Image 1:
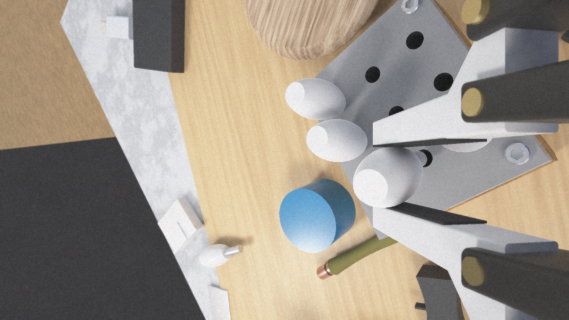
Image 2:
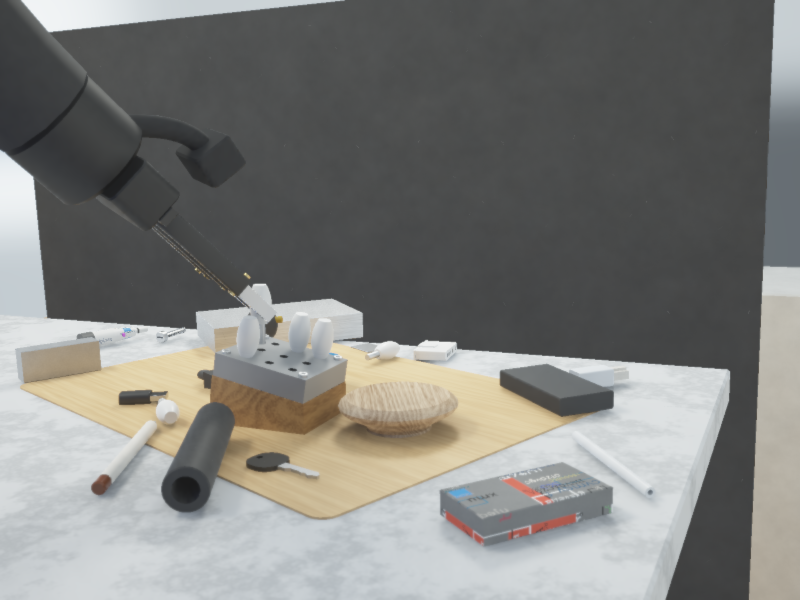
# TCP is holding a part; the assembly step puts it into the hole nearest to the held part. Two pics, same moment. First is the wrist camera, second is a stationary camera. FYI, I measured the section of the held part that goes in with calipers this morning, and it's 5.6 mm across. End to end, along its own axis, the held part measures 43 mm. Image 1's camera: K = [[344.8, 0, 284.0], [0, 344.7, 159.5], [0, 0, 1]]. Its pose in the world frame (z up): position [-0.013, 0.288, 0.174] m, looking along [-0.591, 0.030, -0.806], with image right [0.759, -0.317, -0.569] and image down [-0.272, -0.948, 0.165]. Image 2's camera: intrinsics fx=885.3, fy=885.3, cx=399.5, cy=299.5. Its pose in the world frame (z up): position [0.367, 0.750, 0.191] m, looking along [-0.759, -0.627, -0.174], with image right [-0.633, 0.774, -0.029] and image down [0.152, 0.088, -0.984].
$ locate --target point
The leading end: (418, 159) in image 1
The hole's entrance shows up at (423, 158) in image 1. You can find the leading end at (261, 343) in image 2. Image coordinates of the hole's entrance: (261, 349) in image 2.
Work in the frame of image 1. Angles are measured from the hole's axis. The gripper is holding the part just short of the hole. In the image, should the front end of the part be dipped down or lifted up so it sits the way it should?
down

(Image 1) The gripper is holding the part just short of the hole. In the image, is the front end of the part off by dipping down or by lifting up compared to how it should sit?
up

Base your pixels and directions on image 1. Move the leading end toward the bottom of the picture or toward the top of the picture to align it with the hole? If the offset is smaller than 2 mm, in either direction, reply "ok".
ok

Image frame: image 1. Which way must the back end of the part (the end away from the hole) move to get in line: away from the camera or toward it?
Away from the camera

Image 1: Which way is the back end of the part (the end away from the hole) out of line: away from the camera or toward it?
Toward it
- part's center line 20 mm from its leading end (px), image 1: (399, 169)
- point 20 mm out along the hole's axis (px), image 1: (400, 158)
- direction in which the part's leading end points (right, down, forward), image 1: [0.59, -0.16, 0.79]
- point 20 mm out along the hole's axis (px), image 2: (264, 323)
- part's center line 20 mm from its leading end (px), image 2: (260, 316)
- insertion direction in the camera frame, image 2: [-0.14, 0.96, 0.25]
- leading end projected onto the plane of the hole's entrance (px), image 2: (261, 349)
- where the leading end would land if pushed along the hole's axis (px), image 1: (423, 158)
